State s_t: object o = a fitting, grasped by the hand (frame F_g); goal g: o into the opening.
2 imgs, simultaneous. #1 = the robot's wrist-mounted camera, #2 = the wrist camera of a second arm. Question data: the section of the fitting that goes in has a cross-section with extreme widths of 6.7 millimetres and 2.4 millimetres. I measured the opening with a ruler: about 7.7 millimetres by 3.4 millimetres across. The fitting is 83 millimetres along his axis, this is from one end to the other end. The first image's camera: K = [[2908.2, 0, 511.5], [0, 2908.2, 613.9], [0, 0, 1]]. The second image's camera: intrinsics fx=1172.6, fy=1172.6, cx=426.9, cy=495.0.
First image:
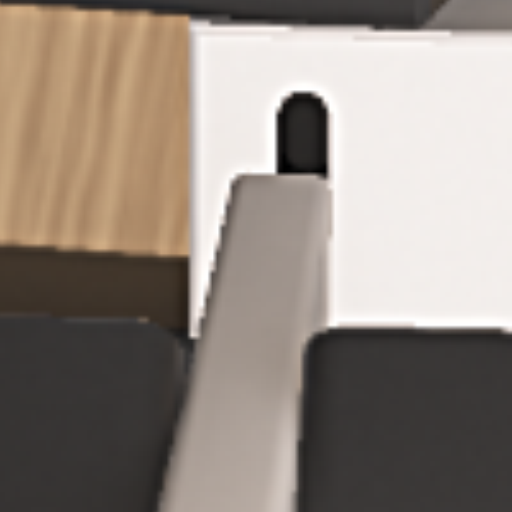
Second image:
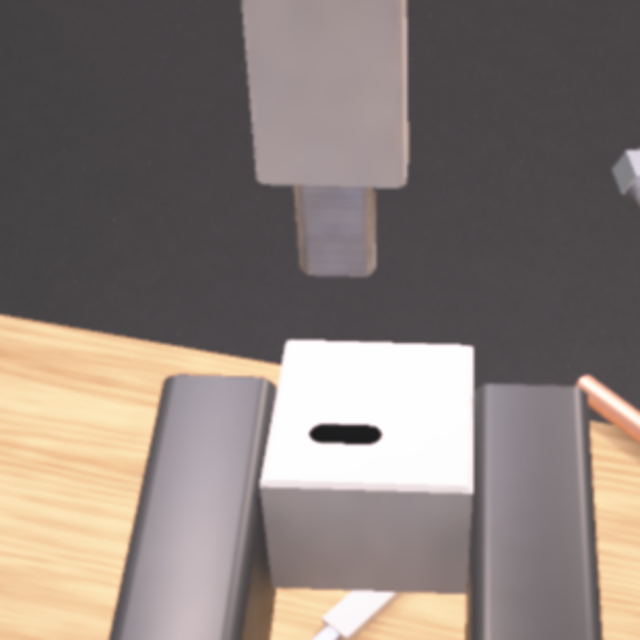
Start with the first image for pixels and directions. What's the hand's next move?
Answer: It's lined up and straight, so slide it straight in.
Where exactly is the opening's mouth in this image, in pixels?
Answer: (303, 150)
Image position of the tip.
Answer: (288, 234)
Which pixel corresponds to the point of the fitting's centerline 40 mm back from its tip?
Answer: (248, 474)
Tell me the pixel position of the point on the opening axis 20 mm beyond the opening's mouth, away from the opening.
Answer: (288, 234)
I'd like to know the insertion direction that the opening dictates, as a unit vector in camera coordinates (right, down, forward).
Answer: [-0.02, -0.39, 0.92]
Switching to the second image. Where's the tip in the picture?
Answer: (337, 268)
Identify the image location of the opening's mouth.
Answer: (345, 434)
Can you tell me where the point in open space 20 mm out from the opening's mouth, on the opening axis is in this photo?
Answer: (337, 268)
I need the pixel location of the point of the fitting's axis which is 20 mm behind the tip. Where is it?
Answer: (327, 50)
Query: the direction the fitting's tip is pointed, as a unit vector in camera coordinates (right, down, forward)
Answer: [-0.02, 0.70, 0.71]
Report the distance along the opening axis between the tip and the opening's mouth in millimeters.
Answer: 20 mm
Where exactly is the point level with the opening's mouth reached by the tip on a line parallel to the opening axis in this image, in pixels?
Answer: (345, 434)
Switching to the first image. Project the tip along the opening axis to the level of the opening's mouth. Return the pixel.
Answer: (303, 150)
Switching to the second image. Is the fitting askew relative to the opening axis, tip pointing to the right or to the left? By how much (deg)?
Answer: 0 deg
